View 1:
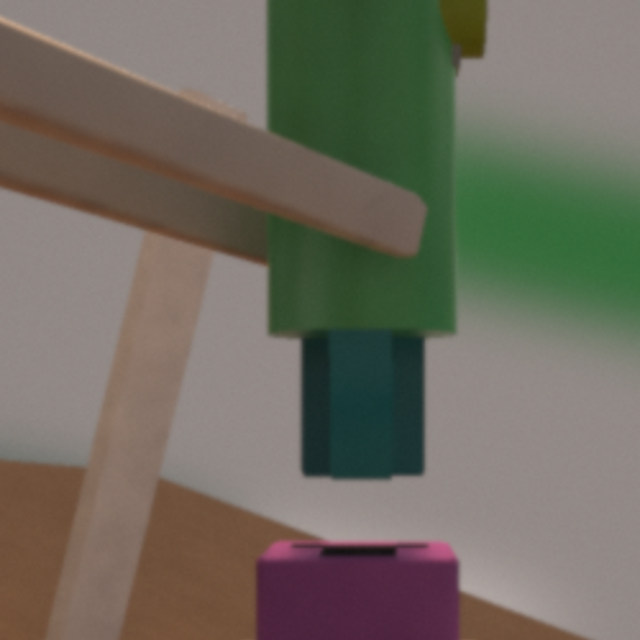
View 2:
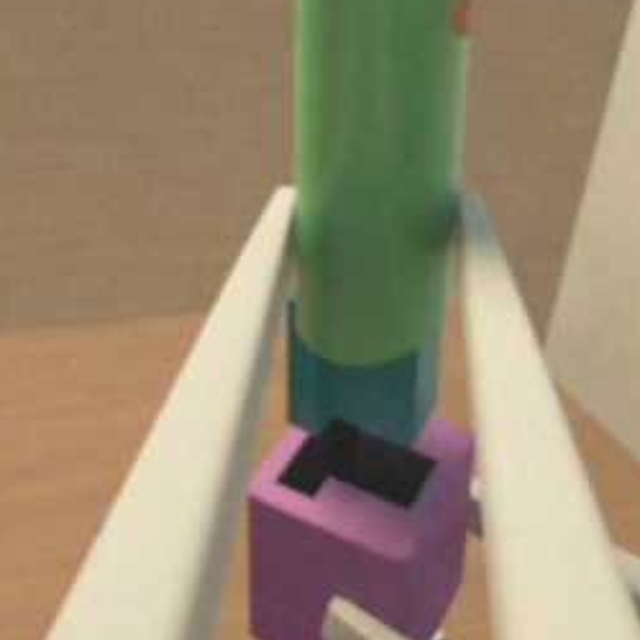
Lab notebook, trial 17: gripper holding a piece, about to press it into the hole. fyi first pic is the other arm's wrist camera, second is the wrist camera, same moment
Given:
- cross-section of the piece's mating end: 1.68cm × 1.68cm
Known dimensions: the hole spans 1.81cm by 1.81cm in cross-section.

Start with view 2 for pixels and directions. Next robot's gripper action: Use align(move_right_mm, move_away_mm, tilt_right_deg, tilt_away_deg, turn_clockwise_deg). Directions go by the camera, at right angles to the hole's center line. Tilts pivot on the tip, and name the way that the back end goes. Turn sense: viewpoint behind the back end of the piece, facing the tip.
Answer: align(-0.4, -0.3, 0, 0, 0)
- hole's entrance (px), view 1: (359, 549)
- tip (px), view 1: (362, 477)
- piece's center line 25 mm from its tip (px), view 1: (361, 288)
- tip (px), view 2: (369, 407)
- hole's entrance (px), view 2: (364, 459)
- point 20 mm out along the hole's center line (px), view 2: (368, 350)
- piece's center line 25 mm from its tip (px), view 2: (375, 262)
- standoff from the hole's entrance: 9.5 mm
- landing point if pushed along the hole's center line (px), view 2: (367, 458)
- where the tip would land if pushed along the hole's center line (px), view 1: (362, 549)
